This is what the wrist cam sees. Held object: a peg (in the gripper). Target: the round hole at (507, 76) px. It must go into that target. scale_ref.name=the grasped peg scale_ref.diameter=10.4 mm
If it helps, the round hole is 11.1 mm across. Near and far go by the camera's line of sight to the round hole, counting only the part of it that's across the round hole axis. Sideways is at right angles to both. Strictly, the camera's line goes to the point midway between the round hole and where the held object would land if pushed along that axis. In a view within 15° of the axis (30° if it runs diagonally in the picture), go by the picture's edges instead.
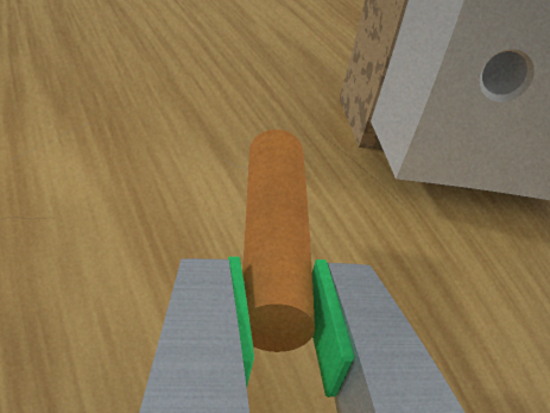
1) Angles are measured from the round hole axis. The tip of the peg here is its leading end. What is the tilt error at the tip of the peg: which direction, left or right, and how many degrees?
Right, 3°
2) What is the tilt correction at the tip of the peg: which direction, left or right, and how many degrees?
Left, 3°
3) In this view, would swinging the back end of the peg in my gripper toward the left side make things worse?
Yes
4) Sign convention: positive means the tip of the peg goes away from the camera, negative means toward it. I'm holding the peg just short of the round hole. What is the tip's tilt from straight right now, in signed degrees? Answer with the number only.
9
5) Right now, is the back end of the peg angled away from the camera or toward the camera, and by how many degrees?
Toward the camera, 9 degrees
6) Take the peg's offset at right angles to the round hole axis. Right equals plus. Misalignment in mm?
-49.5 mm
